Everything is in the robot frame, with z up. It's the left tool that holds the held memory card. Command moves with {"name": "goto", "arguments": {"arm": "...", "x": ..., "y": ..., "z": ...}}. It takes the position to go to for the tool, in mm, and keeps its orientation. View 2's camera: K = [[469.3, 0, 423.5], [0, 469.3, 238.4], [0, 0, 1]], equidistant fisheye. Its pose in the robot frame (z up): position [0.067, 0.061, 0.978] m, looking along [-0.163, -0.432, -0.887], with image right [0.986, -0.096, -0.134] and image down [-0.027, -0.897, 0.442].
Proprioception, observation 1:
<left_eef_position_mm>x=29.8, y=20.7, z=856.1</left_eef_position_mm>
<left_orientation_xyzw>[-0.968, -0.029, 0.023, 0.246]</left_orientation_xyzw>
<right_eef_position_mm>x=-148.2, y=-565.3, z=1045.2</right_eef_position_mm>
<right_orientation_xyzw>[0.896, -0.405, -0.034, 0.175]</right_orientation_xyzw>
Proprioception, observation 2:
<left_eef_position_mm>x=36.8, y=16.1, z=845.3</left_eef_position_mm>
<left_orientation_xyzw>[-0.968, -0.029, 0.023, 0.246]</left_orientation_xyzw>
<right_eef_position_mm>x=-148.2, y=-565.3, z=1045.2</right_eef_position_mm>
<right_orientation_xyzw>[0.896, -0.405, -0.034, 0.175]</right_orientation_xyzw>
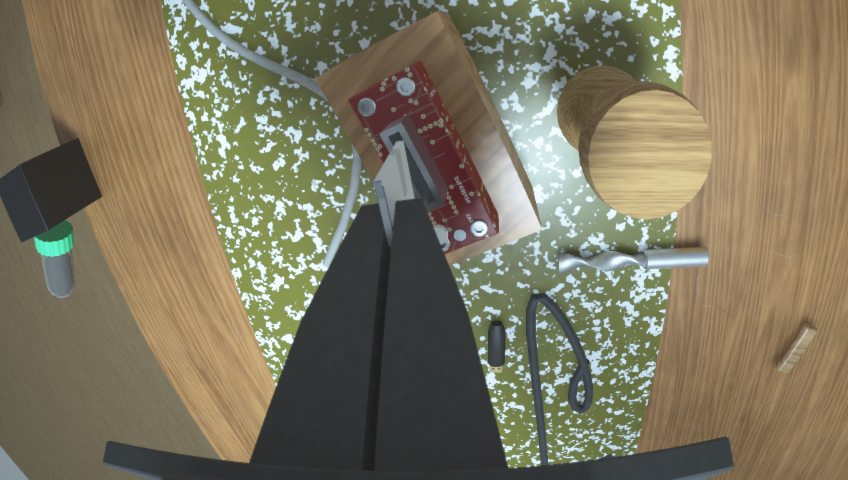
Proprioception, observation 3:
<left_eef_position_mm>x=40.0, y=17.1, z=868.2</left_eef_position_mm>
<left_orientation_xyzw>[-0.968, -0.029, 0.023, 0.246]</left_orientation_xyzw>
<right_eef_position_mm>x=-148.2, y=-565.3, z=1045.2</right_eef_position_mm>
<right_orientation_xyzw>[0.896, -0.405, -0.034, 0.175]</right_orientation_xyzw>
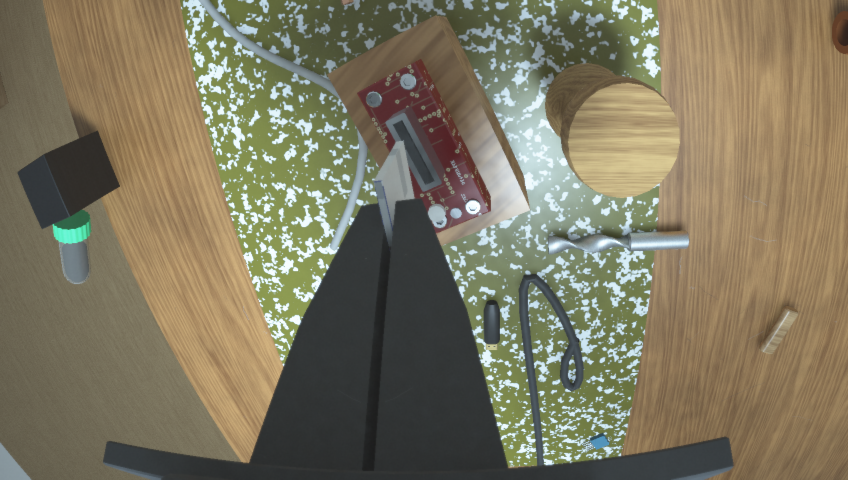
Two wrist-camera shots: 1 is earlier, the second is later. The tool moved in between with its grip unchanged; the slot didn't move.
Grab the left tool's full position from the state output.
x=40.0, y=17.1, z=868.2
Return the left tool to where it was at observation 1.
{"name": "goto", "arguments": {"arm": "left", "x": 29.8, "y": 20.7, "z": 856.1}}
